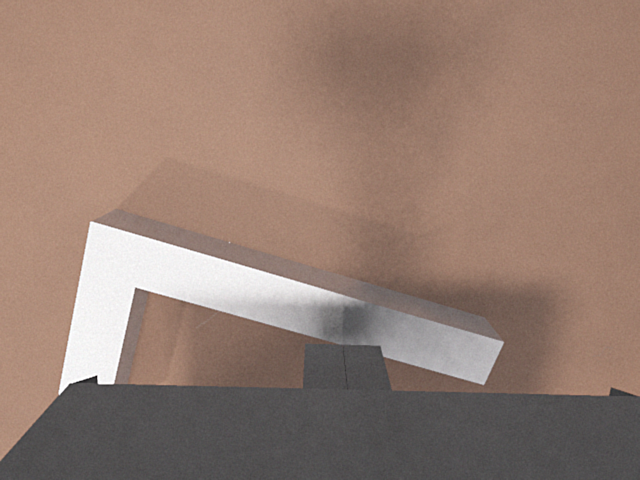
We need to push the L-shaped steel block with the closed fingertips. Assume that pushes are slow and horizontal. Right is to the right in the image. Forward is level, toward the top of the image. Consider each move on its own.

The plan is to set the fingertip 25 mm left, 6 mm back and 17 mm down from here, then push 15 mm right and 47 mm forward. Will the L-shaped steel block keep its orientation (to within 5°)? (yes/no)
no

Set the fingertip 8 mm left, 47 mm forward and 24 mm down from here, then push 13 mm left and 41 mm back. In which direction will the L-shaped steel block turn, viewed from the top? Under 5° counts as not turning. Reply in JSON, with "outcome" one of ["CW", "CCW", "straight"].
{"outcome": "CW"}

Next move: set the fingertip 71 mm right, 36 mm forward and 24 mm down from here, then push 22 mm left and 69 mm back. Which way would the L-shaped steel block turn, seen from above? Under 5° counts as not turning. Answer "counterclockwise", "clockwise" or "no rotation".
clockwise

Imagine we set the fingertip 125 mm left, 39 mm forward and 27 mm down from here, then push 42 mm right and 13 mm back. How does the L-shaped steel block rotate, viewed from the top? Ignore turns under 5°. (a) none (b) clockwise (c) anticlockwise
a

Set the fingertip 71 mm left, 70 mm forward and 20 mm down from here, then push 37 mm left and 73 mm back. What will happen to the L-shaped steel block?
It slides, and turns counterclockwise by about 35° (seen from above).

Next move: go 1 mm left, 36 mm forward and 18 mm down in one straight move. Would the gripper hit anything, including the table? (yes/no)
yes

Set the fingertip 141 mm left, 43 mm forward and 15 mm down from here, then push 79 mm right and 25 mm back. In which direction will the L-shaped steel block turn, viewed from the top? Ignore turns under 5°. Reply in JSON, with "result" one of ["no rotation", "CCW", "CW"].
{"result": "no rotation"}

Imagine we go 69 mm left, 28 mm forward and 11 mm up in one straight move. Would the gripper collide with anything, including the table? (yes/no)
no
